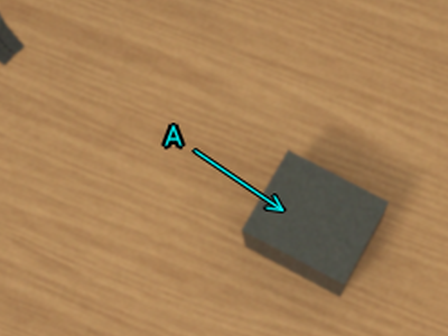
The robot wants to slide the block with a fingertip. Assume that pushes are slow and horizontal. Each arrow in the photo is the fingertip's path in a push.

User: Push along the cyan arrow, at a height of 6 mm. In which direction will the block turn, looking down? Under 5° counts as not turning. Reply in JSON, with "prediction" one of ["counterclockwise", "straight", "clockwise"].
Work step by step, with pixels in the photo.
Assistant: The push goes from (195, 150) to (282, 210).
In the photo, it goes mostly right.
The center of mass is at (314, 225). Projected to the push's height, it's at (314, 230).
The push's line passes through the center of mass.
Pushing right, through the center of mass, slides it with almost no turn.
Answer: {"prediction": "straight"}
